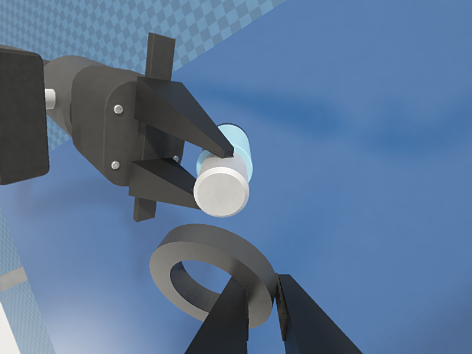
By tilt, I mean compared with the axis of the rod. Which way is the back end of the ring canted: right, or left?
It's canted left.
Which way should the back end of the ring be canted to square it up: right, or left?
It should be canted right.
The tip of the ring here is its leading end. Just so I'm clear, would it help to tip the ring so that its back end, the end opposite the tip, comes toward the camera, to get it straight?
Yes
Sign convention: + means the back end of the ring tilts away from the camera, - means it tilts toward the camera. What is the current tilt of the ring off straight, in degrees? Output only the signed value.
+14
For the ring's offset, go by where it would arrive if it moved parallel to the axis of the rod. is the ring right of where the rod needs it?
yes
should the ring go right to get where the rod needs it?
no
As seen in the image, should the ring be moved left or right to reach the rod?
Left
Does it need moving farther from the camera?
No.
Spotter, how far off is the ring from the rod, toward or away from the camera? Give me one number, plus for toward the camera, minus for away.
-11.8 mm
